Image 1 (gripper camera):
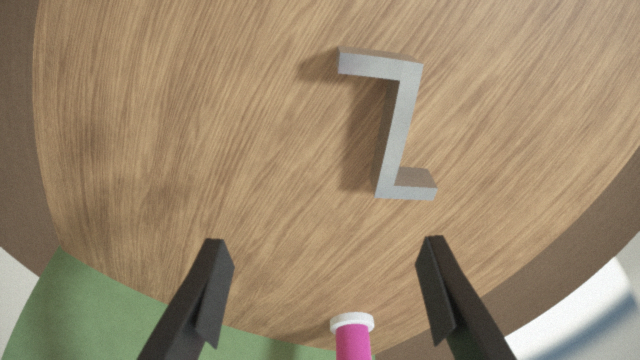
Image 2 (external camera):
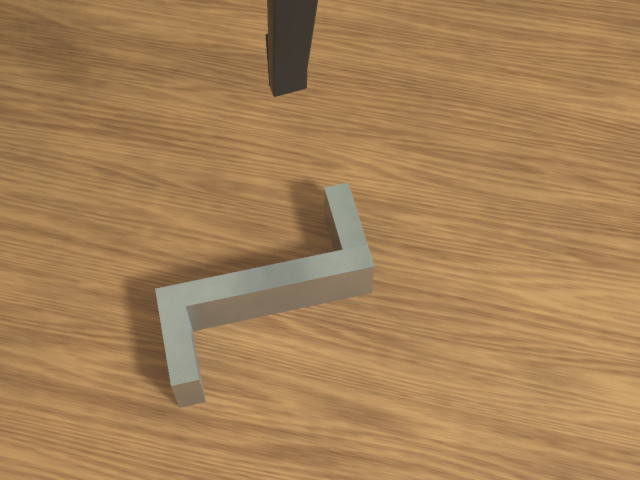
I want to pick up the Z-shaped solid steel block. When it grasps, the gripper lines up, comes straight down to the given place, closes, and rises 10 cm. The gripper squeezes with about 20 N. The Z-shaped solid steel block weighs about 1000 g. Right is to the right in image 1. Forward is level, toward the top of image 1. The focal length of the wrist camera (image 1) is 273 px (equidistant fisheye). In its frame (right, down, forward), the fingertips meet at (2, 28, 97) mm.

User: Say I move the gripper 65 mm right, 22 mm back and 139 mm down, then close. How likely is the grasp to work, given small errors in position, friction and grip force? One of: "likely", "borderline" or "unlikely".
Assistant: borderline

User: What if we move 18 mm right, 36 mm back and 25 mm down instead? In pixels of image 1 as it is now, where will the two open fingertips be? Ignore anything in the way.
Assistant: (288, 260) and (421, 255)

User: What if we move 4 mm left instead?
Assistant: (220, 253) and (410, 251)
